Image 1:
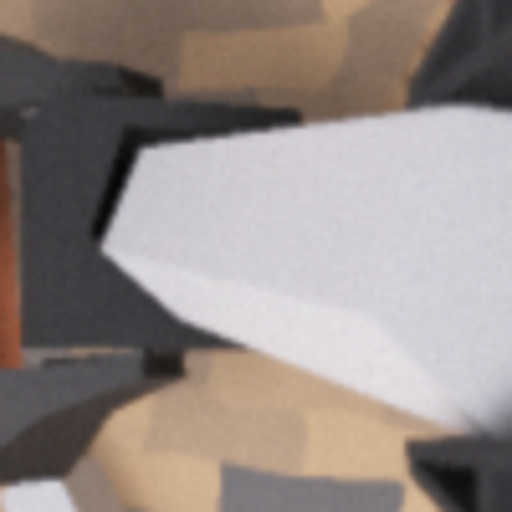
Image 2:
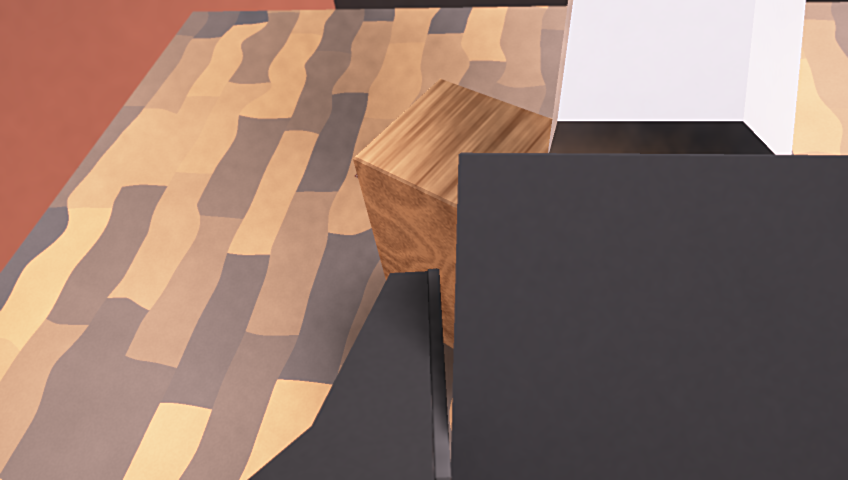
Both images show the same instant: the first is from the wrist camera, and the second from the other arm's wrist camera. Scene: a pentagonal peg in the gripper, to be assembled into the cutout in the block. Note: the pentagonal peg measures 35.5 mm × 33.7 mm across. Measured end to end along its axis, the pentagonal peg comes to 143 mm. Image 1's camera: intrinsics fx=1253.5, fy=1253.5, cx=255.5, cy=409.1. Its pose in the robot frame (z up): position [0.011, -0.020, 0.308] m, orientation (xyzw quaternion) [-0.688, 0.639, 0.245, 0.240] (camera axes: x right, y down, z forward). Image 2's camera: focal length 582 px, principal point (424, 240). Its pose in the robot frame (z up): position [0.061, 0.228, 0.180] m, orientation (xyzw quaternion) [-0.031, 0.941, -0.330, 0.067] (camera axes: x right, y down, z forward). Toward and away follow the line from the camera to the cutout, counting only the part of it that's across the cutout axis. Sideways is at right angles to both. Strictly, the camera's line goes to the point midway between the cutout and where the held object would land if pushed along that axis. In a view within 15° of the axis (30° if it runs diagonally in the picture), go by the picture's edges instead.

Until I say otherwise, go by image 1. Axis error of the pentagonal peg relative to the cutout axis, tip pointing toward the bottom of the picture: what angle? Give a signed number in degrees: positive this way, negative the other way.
-6
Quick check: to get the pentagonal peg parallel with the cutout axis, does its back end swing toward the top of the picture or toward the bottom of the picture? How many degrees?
up, 6 degrees
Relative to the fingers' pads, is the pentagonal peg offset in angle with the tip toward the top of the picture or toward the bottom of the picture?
up
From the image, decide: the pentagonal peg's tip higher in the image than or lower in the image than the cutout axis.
lower
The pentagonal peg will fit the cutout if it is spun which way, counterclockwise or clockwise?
counterclockwise
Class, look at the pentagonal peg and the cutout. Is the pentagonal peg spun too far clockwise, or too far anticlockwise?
clockwise
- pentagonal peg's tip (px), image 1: (188, 228)
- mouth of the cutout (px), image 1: (180, 208)
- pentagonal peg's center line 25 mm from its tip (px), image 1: (220, 232)
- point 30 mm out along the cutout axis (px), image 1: (218, 191)
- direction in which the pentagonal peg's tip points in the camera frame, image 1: [-0.30, -0.17, 0.94]
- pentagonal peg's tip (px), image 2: (654, 154)
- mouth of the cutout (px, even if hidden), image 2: (620, 201)
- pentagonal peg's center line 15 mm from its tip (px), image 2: (665, 58)
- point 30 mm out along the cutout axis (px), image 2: (619, 7)
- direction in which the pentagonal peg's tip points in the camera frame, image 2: [-0.15, 0.98, -0.09]
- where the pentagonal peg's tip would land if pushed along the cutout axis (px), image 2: (655, 201)
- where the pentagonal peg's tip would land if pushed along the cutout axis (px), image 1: (180, 231)
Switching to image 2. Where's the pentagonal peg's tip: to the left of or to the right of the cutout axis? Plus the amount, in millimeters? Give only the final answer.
right, 4.8 mm
